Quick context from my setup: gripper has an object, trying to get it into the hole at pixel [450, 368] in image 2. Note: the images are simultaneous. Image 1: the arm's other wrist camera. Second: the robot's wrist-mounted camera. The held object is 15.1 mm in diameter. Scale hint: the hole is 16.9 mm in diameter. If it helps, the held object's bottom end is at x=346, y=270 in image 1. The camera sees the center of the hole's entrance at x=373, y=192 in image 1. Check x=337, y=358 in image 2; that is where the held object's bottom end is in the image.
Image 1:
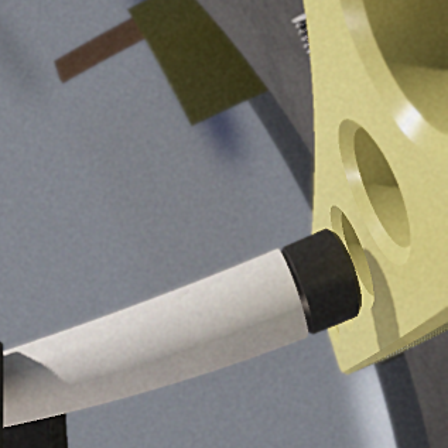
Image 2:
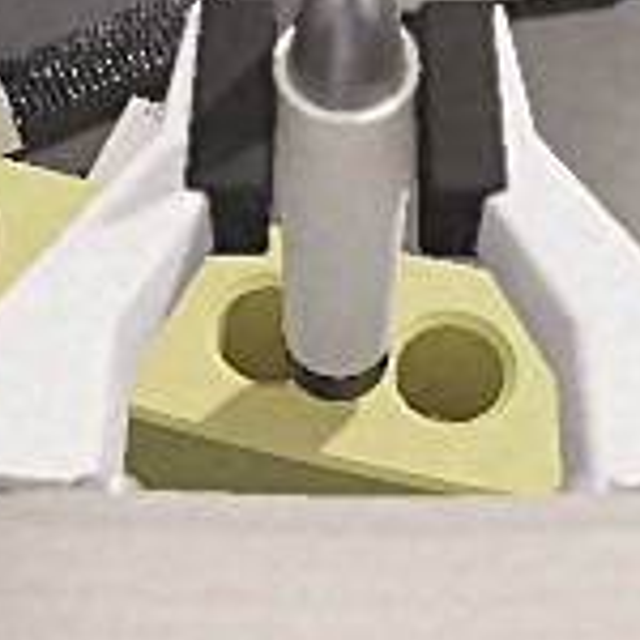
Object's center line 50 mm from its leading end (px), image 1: x=81, y=367
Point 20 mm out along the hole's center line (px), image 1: x=246, y=248
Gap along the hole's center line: 4.7 mm
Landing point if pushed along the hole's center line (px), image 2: x=336, y=371
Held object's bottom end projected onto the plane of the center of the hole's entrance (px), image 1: x=370, y=259
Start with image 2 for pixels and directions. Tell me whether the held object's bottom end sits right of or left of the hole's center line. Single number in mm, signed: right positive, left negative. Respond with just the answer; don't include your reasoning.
-16.8
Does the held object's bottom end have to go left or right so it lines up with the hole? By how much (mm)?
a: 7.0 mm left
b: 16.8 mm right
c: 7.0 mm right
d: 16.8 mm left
b
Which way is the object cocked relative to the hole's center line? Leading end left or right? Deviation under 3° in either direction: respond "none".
none
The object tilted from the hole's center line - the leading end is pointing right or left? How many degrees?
0°
